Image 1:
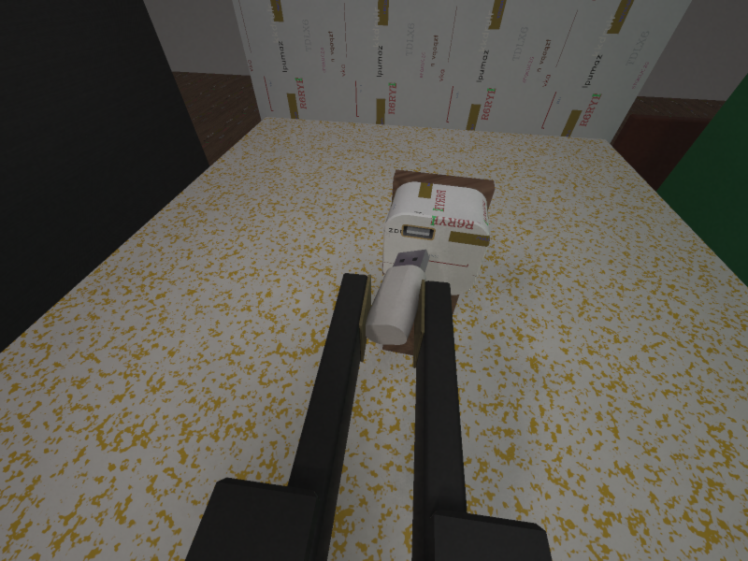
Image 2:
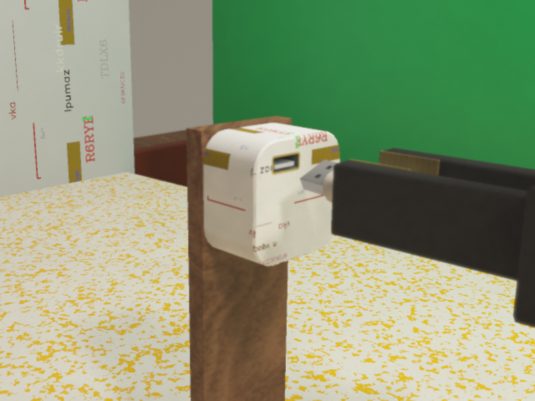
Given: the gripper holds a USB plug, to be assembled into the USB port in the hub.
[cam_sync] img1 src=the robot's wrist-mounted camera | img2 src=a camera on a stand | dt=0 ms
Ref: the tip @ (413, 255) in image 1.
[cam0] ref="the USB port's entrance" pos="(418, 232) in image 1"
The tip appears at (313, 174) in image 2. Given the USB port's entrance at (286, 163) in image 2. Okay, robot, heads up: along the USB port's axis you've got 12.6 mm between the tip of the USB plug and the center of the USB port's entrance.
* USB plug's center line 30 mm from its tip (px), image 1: (392, 312)
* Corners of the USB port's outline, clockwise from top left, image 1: (403, 225), (434, 229), (432, 239), (402, 235)
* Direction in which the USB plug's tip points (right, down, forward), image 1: [0.32, -0.68, 0.66]
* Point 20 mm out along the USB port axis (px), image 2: (331, 172)
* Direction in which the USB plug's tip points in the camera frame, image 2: [-0.62, -0.21, 0.75]
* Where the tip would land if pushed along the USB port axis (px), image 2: (285, 168)
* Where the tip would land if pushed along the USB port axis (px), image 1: (417, 235)
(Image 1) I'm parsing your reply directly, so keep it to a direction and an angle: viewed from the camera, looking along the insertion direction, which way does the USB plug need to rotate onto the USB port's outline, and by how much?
clockwise 25°
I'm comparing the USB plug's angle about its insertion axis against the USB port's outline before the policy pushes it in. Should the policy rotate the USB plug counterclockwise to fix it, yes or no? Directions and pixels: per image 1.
No.
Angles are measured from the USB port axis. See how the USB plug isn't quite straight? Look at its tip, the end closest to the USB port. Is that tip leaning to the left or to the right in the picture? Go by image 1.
Right
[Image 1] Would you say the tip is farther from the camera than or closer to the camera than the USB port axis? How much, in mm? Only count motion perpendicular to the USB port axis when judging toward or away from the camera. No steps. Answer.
Farther, 1.7 mm
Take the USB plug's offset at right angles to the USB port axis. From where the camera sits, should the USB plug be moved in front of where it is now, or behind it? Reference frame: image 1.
in front
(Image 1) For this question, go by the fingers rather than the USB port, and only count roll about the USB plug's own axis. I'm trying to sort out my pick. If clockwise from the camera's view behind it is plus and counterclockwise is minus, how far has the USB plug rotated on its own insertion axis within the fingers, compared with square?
-25°
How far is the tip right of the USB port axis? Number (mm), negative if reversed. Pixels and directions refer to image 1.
-0.1
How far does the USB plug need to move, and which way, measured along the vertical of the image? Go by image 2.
1.7 mm toward the top
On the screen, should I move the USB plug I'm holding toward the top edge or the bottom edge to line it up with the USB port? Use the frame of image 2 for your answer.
top
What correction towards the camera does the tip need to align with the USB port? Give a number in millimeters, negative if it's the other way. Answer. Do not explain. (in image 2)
0.4
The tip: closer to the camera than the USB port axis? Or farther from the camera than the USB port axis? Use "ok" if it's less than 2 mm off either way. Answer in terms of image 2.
ok
